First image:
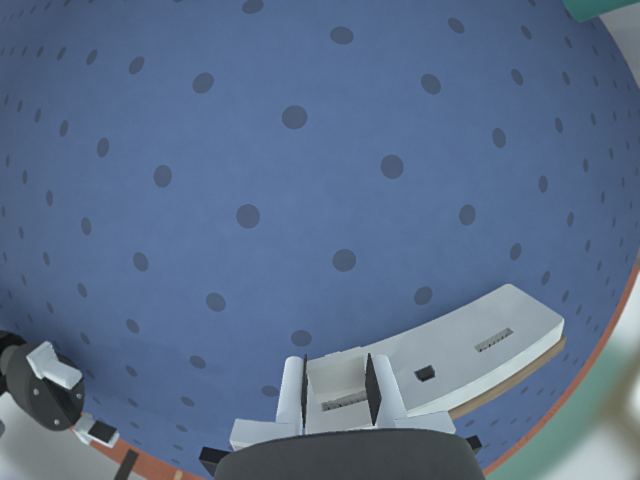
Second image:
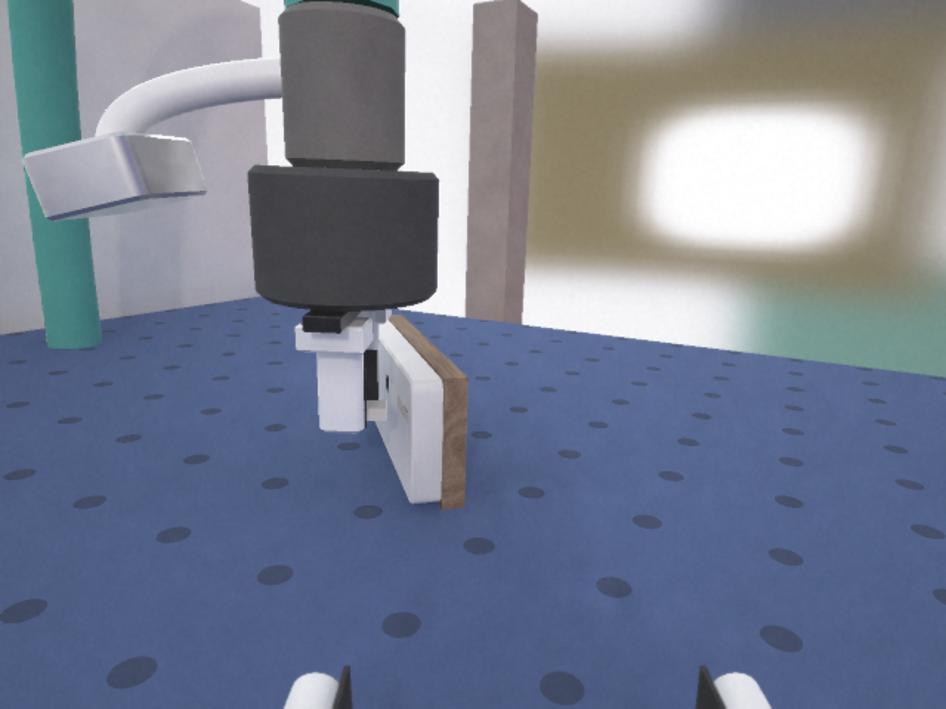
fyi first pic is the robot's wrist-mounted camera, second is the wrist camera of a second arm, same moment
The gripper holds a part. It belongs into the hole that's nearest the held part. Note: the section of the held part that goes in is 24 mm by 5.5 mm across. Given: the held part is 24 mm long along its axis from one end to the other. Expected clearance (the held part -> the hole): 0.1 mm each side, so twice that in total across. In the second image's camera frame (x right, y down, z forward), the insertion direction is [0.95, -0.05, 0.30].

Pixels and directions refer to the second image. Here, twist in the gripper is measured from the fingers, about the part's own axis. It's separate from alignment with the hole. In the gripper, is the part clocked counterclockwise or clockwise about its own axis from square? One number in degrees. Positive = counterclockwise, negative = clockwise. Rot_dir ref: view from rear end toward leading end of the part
+12
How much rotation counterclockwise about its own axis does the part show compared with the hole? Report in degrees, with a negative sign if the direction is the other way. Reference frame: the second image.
+9
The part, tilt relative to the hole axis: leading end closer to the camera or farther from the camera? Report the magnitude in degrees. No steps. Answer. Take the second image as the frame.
Closer, 8°
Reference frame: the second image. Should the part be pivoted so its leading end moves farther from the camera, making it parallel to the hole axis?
Yes
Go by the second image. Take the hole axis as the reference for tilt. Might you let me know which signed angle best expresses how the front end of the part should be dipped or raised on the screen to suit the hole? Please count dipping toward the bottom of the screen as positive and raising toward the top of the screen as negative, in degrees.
-3°
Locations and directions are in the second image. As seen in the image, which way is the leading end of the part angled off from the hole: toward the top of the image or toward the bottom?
bottom
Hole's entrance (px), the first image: (344, 401)
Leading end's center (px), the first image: (340, 393)
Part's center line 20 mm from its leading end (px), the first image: (335, 364)
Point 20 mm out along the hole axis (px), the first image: (332, 377)
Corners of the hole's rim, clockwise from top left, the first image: (321, 403), (367, 390), (369, 399), (321, 411)
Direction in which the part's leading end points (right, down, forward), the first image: [0.17, 0.95, 0.24]
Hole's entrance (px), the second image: (402, 408)
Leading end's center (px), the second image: (386, 409)
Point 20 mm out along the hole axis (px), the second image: (357, 411)
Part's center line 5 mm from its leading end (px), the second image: (375, 410)
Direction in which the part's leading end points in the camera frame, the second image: [0.99, -0.01, 0.15]
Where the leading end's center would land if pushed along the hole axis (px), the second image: (402, 408)
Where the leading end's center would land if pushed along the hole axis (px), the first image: (344, 401)
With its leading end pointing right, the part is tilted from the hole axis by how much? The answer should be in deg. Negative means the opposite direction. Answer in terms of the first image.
-9
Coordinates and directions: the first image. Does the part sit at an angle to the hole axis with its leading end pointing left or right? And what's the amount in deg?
Left, 9°
